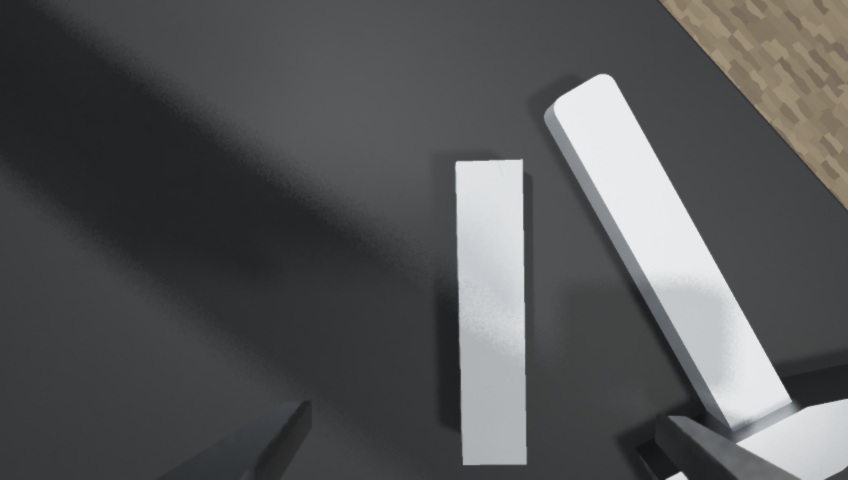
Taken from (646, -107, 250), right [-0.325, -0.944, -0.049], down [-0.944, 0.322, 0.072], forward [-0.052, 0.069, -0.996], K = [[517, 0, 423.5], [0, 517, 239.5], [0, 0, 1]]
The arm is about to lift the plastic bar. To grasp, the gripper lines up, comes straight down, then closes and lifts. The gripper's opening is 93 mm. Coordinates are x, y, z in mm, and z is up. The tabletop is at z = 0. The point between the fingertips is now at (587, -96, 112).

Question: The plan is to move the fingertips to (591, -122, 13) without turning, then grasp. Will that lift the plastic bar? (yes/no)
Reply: yes

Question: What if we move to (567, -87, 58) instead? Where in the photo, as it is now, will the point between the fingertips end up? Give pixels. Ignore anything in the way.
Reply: (465, 416)
